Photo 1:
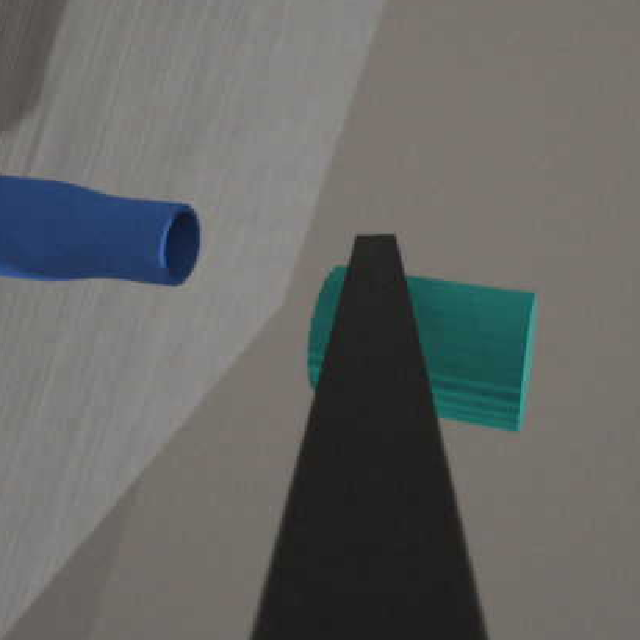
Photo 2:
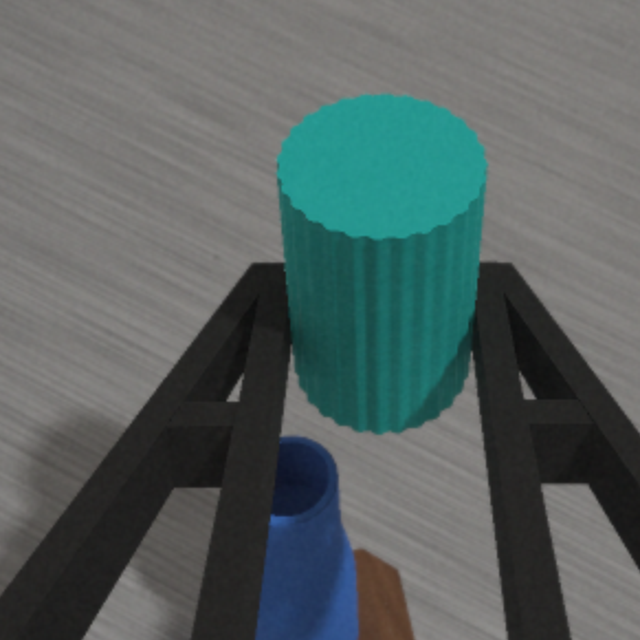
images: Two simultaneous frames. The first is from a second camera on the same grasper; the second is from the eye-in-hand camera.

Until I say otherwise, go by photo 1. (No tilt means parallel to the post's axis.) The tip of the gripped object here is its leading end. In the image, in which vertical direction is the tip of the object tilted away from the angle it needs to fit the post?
Up
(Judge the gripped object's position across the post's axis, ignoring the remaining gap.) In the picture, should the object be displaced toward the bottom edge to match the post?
No
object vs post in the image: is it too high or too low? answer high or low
low
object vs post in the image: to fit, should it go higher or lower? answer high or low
high
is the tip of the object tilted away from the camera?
yes
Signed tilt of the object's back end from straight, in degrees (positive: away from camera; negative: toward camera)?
-2°
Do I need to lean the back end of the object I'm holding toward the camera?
No.
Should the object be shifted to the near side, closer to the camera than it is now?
Yes
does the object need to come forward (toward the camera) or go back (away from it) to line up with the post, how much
forward, 6.4 mm
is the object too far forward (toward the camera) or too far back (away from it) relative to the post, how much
too far back, 6.4 mm
